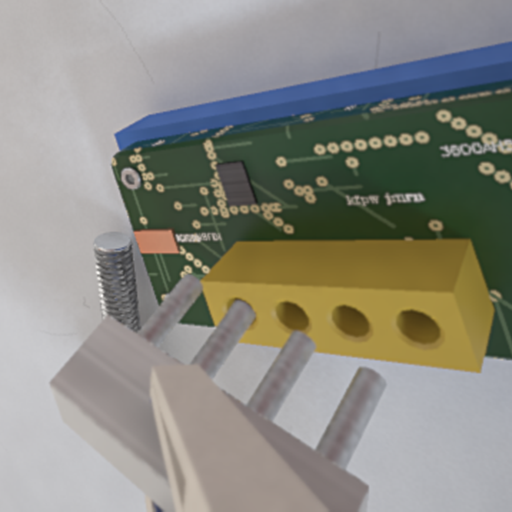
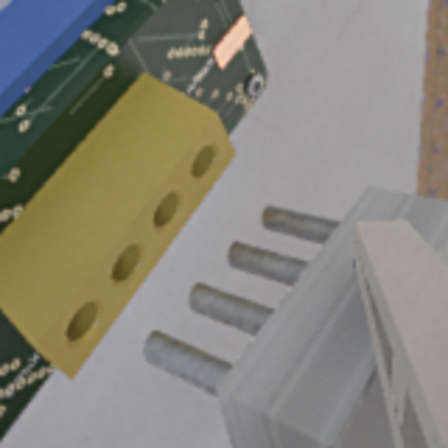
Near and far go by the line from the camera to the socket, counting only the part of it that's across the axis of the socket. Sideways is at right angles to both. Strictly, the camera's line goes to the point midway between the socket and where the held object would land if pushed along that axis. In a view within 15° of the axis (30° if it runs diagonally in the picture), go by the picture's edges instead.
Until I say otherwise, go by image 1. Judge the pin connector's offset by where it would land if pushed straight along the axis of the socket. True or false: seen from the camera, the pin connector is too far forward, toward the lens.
True
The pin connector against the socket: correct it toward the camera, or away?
away
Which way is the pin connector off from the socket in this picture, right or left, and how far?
Left, 4.2 mm
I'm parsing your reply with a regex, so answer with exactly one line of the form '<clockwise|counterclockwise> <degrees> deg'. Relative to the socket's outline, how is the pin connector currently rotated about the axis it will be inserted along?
clockwise 24 deg
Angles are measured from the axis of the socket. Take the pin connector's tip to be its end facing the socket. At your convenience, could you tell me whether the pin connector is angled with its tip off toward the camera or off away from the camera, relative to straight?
Toward
